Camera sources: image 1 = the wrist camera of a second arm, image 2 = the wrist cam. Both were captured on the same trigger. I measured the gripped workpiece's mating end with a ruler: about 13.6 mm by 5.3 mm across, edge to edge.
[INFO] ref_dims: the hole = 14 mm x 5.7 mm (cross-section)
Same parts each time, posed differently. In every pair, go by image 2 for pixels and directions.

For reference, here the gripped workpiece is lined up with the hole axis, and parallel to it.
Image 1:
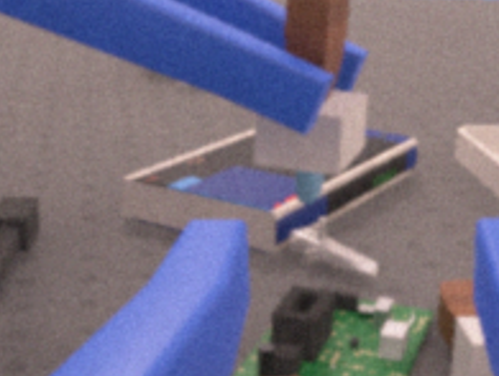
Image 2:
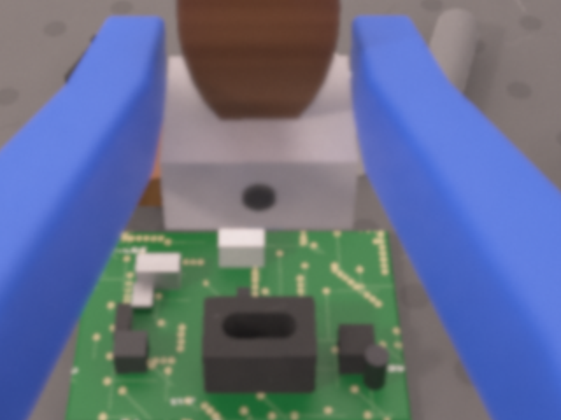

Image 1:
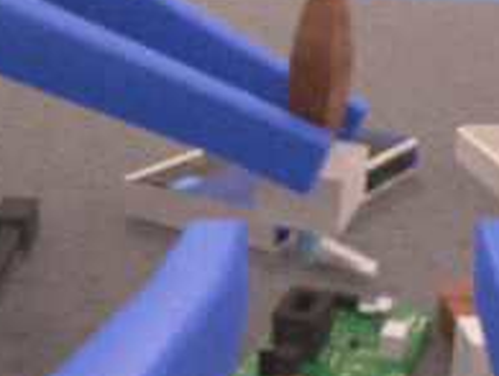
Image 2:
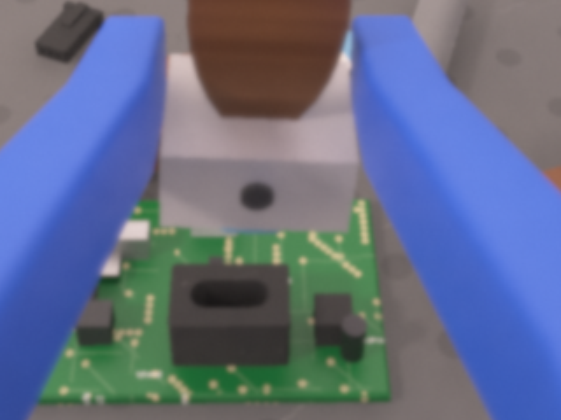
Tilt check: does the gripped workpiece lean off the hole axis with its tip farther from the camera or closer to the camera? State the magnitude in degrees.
Closer, 2°

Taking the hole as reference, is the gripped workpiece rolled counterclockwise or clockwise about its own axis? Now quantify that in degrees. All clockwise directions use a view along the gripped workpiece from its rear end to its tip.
0°

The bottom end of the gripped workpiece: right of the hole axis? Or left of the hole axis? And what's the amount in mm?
Right, 3.8 mm
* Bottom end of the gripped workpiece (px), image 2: x=250, y=223
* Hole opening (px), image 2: x=229, y=293
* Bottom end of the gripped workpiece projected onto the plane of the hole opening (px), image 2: x=251, y=286

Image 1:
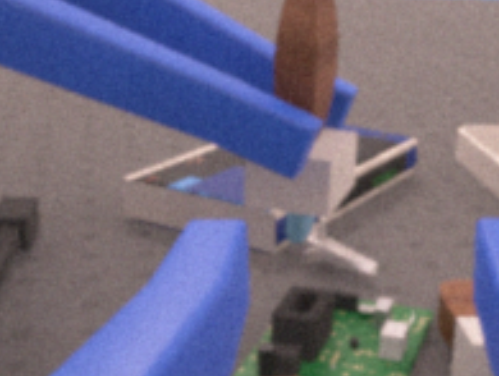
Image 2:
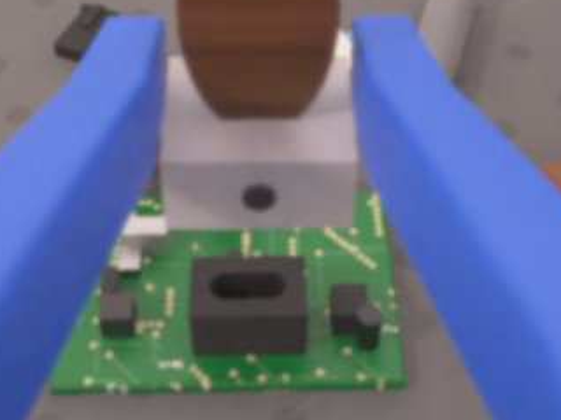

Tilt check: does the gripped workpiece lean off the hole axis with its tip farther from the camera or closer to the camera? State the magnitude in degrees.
0°

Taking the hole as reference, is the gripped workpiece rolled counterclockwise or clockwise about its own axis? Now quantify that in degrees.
0°

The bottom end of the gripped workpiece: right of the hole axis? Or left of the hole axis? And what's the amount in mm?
Right, 2.4 mm
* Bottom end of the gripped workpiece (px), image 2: x=259, y=219
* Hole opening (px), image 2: x=247, y=285
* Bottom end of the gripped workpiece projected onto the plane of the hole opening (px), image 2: x=261, y=292

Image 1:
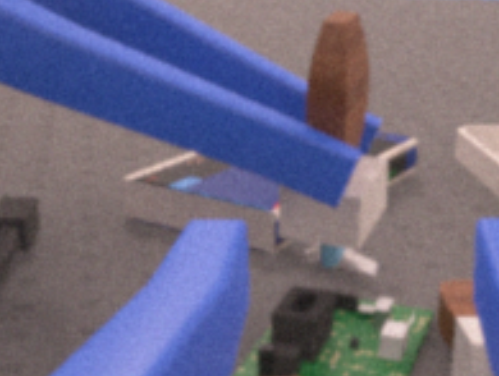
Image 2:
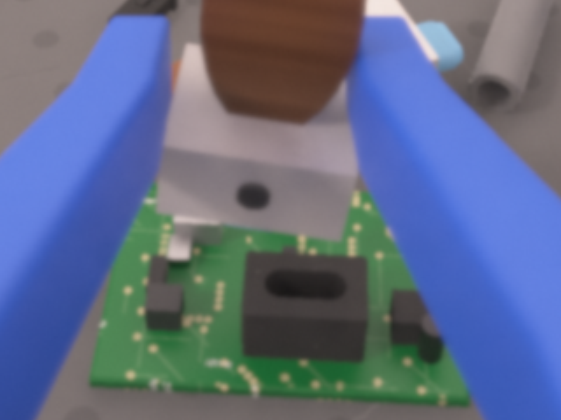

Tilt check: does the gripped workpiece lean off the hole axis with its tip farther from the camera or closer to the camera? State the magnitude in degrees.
0°

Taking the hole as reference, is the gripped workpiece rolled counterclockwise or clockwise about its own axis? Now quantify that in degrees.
Clockwise, 3°

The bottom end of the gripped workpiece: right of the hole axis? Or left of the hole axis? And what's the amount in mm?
Left, 9.7 mm
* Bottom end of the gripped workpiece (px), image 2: x=248, y=218
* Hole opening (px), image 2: x=305, y=284
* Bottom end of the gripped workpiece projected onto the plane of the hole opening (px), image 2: x=249, y=256

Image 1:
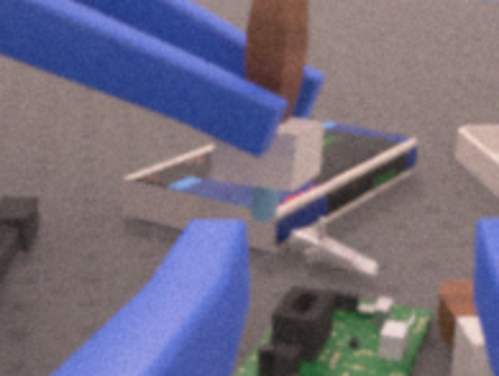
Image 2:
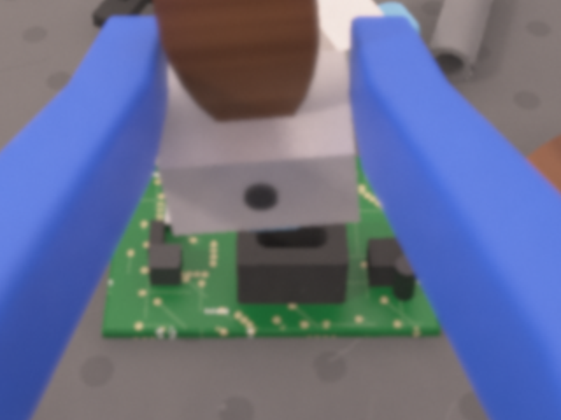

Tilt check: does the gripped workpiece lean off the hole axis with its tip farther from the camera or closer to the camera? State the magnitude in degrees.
0°

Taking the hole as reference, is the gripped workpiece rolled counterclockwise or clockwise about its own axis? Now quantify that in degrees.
0°

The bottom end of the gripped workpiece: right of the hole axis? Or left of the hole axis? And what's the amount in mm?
Left, 3.4 mm
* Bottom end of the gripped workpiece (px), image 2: x=273, y=219
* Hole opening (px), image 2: x=291, y=236
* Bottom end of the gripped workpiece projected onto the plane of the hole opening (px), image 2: x=272, y=297

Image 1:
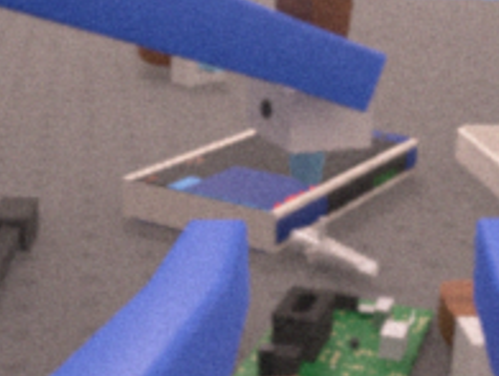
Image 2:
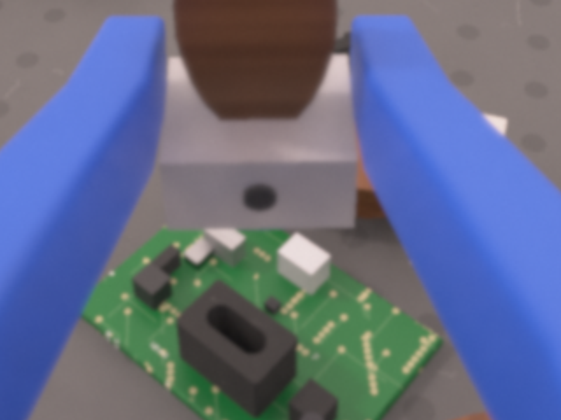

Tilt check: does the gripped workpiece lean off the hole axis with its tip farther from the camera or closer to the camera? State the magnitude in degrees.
0°

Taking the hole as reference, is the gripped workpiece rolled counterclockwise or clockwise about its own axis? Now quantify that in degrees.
Counterclockwise, 41°

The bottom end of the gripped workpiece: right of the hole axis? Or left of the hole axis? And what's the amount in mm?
Right, 5.0 mm
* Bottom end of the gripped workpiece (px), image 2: x=261, y=219
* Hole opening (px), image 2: x=236, y=329
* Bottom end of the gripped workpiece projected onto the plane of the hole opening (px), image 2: x=262, y=347
